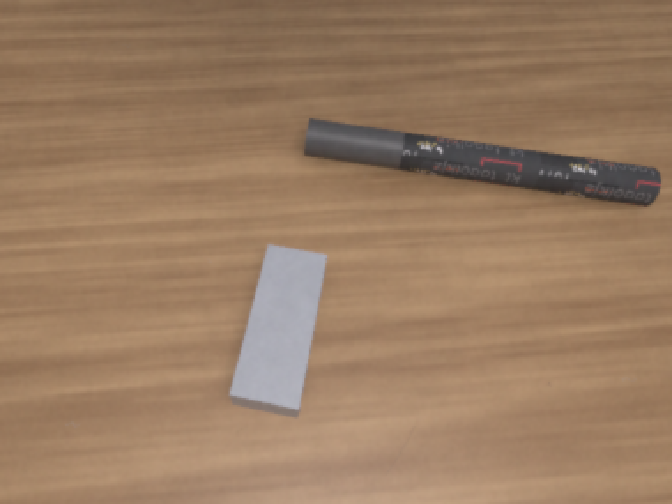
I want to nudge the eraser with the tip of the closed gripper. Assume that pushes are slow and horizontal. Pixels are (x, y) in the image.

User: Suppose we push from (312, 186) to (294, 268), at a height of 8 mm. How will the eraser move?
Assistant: It slides along with almost no turn.
